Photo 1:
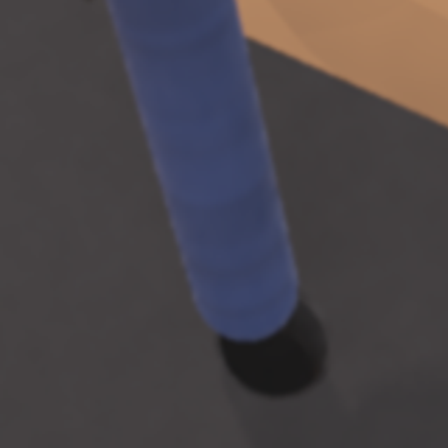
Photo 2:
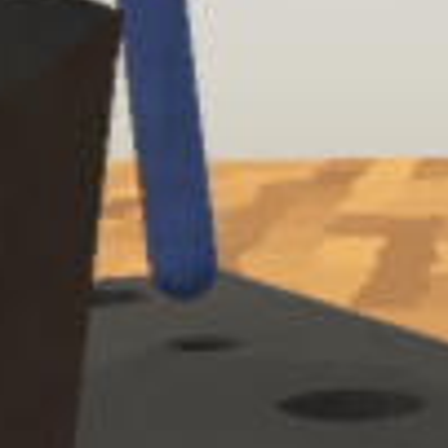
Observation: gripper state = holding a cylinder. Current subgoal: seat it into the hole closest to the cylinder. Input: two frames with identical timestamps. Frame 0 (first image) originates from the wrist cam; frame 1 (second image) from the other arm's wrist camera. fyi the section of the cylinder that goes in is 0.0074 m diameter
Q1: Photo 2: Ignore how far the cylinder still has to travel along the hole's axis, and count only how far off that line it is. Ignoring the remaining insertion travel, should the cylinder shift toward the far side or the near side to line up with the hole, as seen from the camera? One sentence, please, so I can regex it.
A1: It should shift toward the near side.

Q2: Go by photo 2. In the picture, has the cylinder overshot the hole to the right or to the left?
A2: It has overshot to the left.

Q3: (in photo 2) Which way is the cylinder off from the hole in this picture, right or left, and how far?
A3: Left, 2 mm

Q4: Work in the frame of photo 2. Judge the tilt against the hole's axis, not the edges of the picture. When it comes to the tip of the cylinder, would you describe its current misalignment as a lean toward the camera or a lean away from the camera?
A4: Toward

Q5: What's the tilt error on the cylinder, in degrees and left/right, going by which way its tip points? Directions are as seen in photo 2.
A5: 5° right
